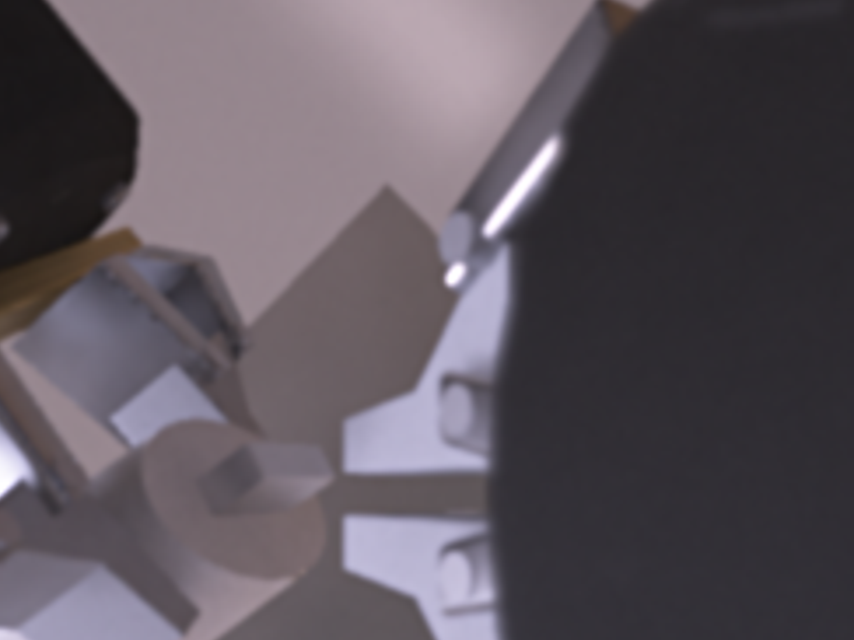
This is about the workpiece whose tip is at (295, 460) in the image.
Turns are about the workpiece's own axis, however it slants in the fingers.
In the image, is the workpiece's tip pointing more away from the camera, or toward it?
Toward

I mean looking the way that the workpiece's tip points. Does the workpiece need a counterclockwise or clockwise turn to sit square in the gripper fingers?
Clockwise

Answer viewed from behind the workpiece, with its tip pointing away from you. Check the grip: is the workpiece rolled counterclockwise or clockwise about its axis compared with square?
Counterclockwise
